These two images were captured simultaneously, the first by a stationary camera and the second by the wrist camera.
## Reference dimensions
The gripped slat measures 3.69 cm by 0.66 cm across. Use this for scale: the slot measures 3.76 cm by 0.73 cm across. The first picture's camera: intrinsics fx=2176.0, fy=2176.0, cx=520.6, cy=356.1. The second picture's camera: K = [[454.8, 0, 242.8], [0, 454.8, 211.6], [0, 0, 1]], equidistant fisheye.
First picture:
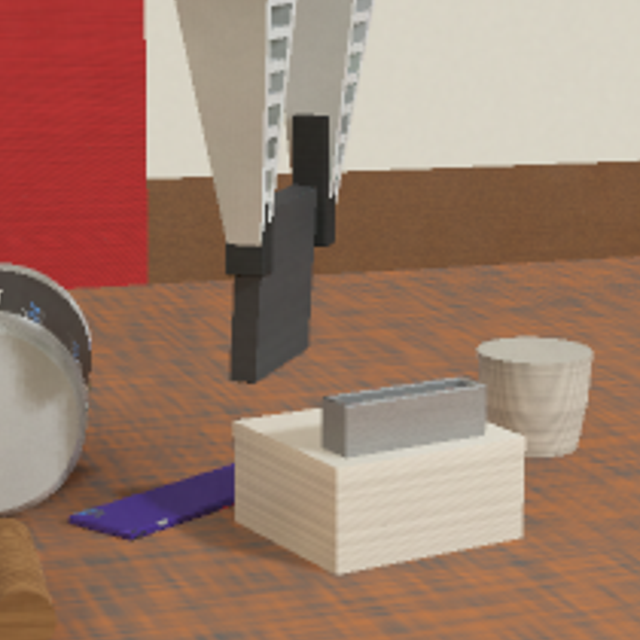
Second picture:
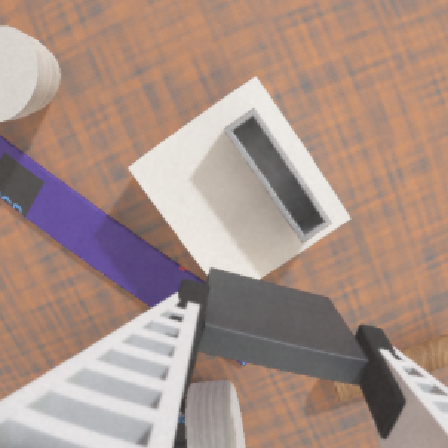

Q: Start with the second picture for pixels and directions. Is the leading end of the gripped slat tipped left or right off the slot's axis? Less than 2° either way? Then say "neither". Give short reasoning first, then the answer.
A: Leading end at [267, 292]
30 mm back along its center line: [279, 334]
If it were straight, that would be at [274, 340]
The difference has a component of 6.0 px right
At about 4.27 px/mm, that's 6.0 / 4.27 = 1.4 mm
Its rear end leans asin(1.4 / 30) = 3° that way, so its leading end points left
Answer: Left

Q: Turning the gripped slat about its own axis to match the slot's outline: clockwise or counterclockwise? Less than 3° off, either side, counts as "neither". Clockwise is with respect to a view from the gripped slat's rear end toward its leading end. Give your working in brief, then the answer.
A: Across its leading end, its midline runs from [207, 276] to [325, 306]
Matched to the slot, that would run from [231, 243] to [300, 337]
So it's rolled about 39° counterclockwise
Answer: Clockwise

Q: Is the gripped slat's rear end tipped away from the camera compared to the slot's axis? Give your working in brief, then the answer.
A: Leading end at [267, 292]
30 mm back along its center line: [279, 334]
If it were straight, that would be at [274, 340]
The difference has a component of 4.1 px towards the camera
At about 3.72 px/mm, that's 4.1 / 3.72 = 1.1 mm
Its rear end leans asin(1.1 / 30) = 2° that way, so its leading end points away from the camera
Answer: No

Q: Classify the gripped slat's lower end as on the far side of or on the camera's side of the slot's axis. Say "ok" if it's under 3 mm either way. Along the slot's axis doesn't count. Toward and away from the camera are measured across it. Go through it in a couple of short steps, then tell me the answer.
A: The second picture: leading end at [267, 292], slot at [279, 177]
The first picture: leading end at [270, 364], slot at [405, 390]
Let g be the gap along the axis, d the offset away from the second picture's camera, and s the offset to the right in the second picture
s ≈ -12.3 mm
In the second picture it looks 26.8 mm out along the axis: 0.16 g + 0.94 d + 0.29 s = 26.8
In the first picture it looks 5.9 mm out along the axis: 0.97 g - 0.06 d - 0.24 s = 5.9
Solving: g = 5.0 mm, d = 31.5 mm
Answer: Far side
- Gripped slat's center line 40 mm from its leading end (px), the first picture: [278, 205]
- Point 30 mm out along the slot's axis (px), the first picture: [407, 271]
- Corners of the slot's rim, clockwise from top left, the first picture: [332, 396], [459, 378], [476, 384], [348, 403]
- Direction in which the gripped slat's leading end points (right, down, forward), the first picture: [-0.08, 0.96, 0.26]
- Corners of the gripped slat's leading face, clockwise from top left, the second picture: [210, 266], [328, 297], [321, 316], [204, 287]
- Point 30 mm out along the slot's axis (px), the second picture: [290, 195]
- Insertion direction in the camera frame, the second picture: [-0.01, -0.21, 0.98]
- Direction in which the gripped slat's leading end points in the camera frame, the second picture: [-0.04, -0.16, 0.99]
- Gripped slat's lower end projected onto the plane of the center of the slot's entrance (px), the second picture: [266, 286]
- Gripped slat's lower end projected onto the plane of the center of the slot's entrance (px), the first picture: [270, 384]
